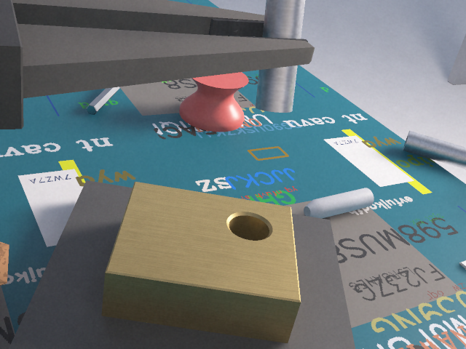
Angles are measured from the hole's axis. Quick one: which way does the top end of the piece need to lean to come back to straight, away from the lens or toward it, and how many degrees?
Toward the lens, 15°

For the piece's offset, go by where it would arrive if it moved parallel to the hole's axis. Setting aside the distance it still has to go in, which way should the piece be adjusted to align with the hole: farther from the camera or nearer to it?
Nearer

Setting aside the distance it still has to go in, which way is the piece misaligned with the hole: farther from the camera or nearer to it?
Farther

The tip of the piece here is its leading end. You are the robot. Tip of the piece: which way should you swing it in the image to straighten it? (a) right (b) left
b

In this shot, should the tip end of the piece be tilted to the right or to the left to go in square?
It should be tilted to the left.
